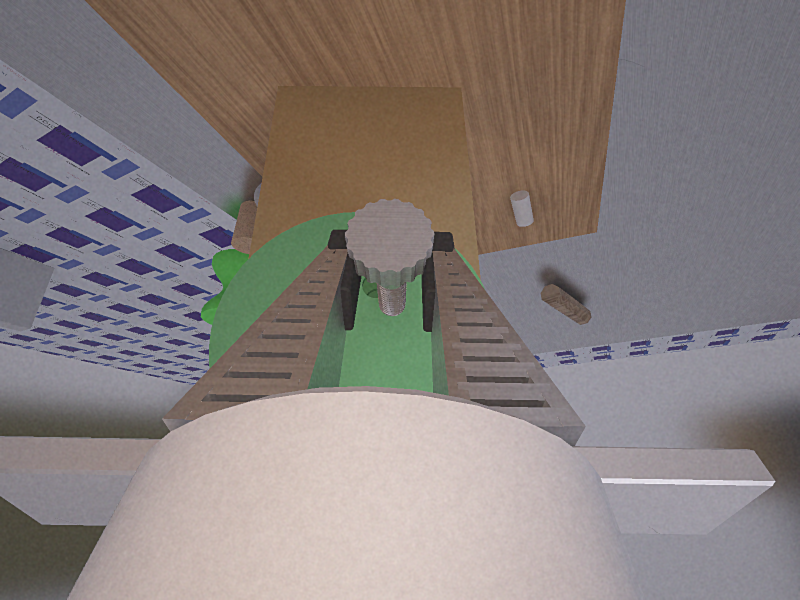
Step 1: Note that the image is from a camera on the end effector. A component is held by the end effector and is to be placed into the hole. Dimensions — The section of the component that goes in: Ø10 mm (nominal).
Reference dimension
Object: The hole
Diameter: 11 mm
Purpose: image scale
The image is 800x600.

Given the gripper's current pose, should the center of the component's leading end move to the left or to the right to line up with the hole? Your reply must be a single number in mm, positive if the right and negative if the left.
-5.3

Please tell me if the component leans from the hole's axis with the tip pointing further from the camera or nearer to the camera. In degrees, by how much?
2° nearer

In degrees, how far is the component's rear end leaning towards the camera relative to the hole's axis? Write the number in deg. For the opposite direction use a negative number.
-2

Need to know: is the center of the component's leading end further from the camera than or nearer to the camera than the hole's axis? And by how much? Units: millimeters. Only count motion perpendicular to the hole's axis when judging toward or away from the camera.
9.3 mm nearer

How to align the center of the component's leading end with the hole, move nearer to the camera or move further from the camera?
Further

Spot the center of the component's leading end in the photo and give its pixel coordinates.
(392, 304)

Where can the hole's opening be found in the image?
(376, 285)

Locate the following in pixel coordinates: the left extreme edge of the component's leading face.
(379, 305)

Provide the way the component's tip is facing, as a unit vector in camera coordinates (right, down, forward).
[-0.02, 0.44, 0.90]

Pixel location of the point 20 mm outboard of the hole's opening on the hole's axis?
(373, 258)

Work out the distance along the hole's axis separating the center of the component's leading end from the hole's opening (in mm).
1.4

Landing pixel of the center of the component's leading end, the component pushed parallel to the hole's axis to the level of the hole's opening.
(392, 306)
